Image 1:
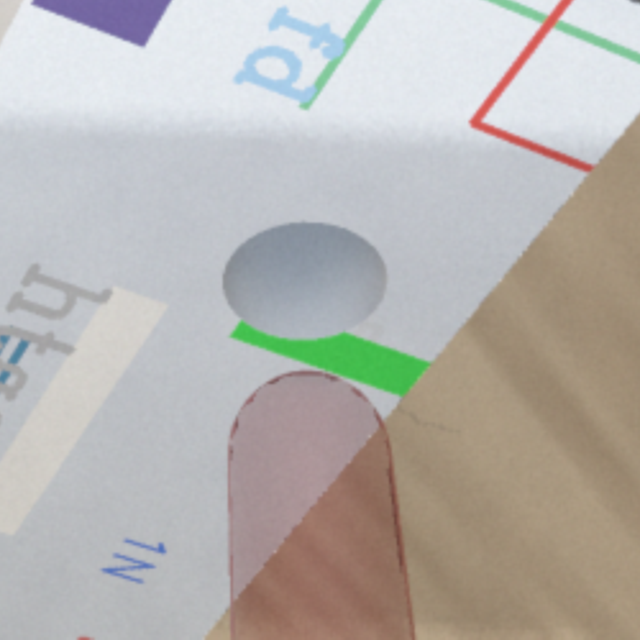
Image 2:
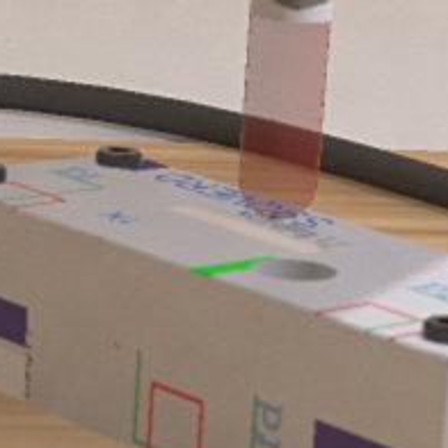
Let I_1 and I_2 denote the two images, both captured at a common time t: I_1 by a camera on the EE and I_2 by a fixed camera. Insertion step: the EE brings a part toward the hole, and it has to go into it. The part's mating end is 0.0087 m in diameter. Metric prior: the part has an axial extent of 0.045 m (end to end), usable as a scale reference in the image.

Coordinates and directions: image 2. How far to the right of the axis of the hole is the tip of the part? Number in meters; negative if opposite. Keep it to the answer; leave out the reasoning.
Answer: -0.0025
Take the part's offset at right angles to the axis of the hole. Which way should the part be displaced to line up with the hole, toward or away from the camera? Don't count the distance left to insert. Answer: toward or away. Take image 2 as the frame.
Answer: toward
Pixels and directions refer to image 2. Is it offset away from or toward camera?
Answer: Away
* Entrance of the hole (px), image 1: [304, 282]
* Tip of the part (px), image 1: [304, 391]
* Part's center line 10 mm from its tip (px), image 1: [316, 554]
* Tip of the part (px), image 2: [275, 218]
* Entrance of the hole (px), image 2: [294, 270]
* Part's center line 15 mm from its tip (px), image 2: [285, 81]
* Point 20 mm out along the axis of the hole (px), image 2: [308, 88]
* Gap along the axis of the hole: 0.0054 m
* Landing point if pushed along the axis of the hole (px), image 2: [272, 265]
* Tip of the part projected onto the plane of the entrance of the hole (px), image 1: [298, 316]
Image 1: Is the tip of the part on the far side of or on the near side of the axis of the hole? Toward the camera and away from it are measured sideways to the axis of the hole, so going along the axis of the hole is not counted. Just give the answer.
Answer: Far side
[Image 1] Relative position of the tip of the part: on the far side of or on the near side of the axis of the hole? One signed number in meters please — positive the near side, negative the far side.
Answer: -0.0027
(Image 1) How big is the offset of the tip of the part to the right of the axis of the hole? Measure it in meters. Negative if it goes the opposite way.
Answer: -0.0005
